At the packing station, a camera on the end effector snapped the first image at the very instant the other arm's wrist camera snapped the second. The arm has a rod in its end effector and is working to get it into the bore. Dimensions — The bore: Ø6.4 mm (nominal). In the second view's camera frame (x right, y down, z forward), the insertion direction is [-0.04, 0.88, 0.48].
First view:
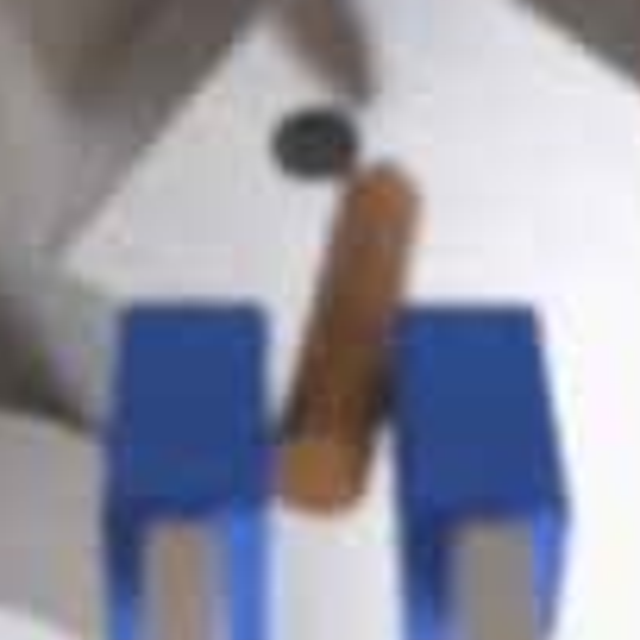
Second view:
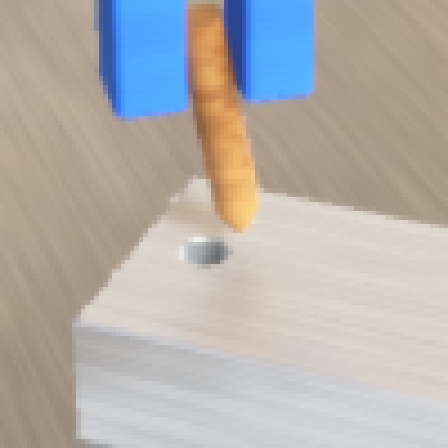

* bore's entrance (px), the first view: [315, 146]
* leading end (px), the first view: [387, 171]
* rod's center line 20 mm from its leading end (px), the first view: [346, 351]
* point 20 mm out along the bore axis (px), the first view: [320, 326]
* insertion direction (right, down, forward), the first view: [-0.02, -0.63, 0.77]
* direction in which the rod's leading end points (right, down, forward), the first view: [0.15, -0.61, 0.78]
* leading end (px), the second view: [241, 226]
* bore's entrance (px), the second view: [205, 251]
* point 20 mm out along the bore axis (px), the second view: [203, 118]
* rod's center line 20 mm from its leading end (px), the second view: [214, 97]
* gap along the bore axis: 0.30 cm
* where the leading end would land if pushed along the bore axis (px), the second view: [241, 245]
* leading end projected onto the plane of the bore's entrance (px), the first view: [385, 147]

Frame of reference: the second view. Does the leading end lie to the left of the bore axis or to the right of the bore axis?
right

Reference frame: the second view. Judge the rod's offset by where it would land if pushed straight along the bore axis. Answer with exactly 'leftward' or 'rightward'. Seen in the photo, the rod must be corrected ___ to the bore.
leftward

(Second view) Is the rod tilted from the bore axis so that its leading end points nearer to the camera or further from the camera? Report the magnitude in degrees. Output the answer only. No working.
further, 1°

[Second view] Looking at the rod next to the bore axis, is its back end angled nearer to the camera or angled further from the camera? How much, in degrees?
nearer, 1°

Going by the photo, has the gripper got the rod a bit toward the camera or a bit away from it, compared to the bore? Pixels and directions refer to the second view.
A bit away from the camera, 1.1 mm.

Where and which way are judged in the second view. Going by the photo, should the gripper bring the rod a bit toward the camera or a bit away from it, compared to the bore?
A bit toward the camera, 1.1 mm.

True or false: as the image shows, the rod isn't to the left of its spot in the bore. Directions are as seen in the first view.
True

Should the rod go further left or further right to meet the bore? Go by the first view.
left
